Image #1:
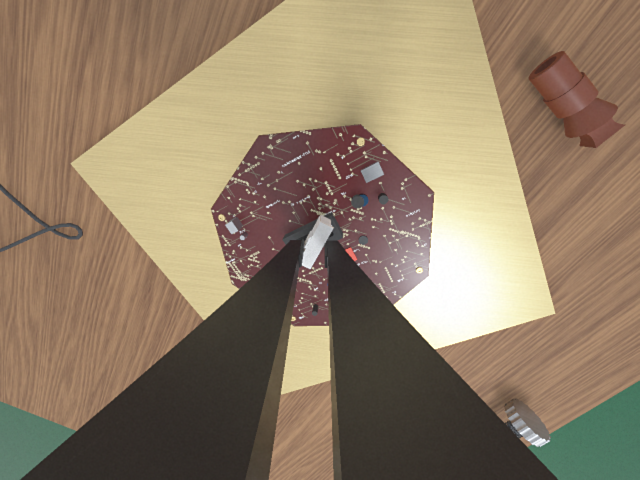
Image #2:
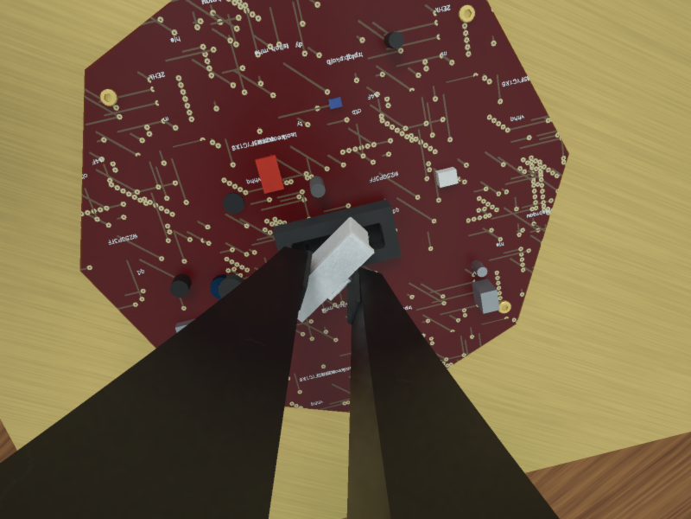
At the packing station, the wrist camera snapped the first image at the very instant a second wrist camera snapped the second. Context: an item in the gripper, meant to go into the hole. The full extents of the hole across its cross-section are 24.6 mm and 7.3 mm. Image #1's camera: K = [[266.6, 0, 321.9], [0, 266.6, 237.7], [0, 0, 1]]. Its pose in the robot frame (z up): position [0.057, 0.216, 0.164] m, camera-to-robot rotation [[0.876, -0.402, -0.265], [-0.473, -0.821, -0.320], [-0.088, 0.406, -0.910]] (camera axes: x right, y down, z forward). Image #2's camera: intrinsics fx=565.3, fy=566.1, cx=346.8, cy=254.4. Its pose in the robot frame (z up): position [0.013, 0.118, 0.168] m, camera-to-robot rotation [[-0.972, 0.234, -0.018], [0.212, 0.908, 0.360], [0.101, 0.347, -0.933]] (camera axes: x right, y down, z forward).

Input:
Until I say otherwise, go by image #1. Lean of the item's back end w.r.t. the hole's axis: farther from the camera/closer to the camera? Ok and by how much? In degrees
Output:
closer, 4 degrees

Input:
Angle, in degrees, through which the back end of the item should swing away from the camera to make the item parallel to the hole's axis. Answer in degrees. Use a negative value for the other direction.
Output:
4

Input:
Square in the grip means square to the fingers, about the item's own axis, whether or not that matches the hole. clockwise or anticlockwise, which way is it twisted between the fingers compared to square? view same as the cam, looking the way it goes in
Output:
clockwise

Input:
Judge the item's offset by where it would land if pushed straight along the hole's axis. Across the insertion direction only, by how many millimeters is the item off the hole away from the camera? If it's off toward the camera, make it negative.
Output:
-3.3 mm

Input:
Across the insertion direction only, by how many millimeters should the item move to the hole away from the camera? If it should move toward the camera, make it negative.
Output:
+3.3 mm

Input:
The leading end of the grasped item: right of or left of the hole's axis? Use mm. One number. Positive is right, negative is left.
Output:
1.4

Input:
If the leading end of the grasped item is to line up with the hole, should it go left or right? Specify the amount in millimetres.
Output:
left, 1.4 mm

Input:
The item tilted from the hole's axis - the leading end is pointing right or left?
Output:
left

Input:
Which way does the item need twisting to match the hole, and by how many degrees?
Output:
Clockwise, 34°

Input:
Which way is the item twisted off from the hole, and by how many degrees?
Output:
Counterclockwise, 34°

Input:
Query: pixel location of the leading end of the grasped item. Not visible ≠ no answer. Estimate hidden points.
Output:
(315, 235)

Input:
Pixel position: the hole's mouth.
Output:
(312, 238)

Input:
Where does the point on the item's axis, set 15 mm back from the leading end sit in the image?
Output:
(315, 246)

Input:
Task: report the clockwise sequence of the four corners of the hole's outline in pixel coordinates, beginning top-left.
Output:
(290, 242), (328, 224), (334, 235), (297, 252)

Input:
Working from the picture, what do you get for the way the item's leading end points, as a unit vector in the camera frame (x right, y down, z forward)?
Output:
[0.00, -0.37, 0.93]

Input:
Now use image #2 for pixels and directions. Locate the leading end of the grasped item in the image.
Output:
(328, 255)

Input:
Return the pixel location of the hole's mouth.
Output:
(338, 245)

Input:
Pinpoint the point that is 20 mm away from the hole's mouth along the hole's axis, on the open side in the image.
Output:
(346, 274)

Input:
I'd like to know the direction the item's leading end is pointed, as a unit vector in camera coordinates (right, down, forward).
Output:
[0.00, -0.37, 0.93]

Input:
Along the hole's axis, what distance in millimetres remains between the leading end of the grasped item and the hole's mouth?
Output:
1.6 mm

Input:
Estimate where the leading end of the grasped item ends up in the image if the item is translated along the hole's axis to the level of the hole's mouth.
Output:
(327, 253)

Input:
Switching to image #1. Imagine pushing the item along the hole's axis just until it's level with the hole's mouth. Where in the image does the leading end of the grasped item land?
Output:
(316, 234)

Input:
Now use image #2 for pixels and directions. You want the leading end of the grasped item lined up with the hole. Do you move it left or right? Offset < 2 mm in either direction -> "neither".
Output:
right

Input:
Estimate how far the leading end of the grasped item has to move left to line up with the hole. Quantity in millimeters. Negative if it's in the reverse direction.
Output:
-3.3
